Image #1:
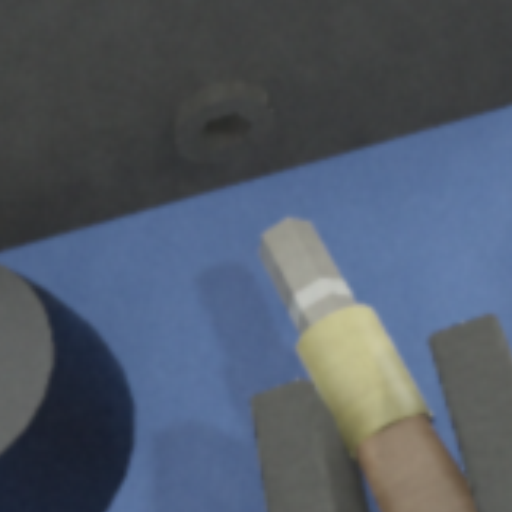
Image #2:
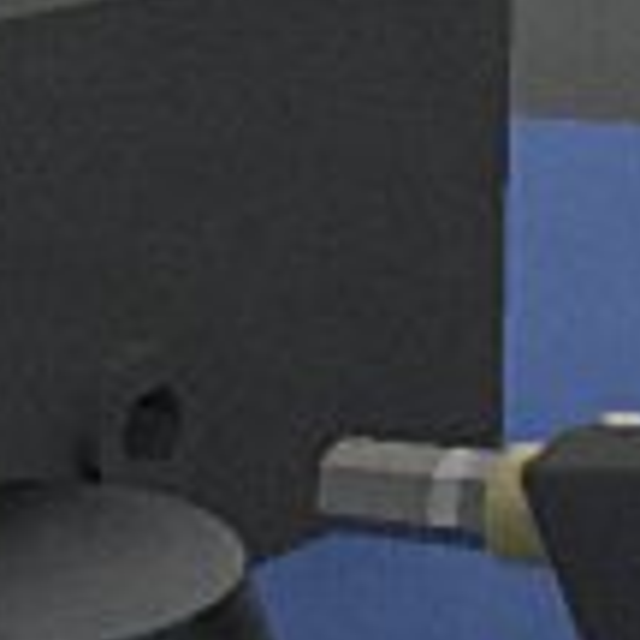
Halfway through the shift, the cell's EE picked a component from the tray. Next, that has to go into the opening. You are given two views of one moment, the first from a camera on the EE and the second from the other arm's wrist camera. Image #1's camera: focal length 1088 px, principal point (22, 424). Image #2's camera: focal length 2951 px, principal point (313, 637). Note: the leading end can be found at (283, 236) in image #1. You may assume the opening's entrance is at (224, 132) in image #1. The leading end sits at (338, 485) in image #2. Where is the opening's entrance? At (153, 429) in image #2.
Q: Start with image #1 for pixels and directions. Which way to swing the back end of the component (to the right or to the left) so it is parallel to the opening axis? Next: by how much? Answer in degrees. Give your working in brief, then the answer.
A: Leading end at (283, 236)
30 mm back along its center line: (371, 398)
If it were straight, that would be at (335, 417)
The difference has a component of 38.9 px to the right
At about 7.54 px/mm, that's 38.9 / 7.54 = 5.2 mm
Its back end leans asin(5.2 / 30) = 10° that way, so its leading end points to the left
Answer: 10 deg left
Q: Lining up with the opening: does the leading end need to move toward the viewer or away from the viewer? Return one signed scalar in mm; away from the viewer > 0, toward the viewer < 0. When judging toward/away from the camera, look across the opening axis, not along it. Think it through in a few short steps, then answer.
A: Image #1: leading end at (283, 236), opening at (224, 132)
Image #2: leading end at (338, 485), opening at (153, 429)
Let g be the gap along the axis, d the offset away from image #1's camera, and s the offset to the right in image #1
s ≈ 4.2 mm
In image #1 it looks 17.3 mm out along the axis: 0.81 g + 0.58 d - 0.01 s = 17.3
In image #2 it looks 0.3 mm across the axis (down is positive): 0.87 d - 0.49 s = 0.3
Solving: g = 19.5 mm, d = 2.7 mm
Answer: -2.7
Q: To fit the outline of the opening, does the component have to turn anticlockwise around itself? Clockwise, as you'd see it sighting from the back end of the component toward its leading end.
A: No
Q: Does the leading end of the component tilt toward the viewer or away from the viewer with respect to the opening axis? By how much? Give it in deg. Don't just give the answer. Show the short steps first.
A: If it were straight, the component would be seen about 60° from end-on
It's seen about 57° from end-on
Its back end leans 60 - 57 = 3° toward the viewer, so its leading end points away from the viewer
Answer: 3 deg away
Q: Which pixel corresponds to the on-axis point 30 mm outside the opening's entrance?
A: (270, 297)
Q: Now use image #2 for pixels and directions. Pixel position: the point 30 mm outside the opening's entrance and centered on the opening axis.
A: (397, 499)
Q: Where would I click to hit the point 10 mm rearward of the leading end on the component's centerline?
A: (432, 495)
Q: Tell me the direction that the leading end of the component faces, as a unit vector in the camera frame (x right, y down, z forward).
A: [-0.86, -0.12, 0.50]
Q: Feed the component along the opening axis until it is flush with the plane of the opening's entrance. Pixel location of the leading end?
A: (184, 441)
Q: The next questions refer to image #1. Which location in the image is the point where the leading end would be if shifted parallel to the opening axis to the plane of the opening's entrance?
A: (253, 132)
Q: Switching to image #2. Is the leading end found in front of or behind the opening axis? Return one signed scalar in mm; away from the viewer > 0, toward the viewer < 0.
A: 5.0
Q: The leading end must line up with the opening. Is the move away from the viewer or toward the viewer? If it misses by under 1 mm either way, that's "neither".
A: Toward
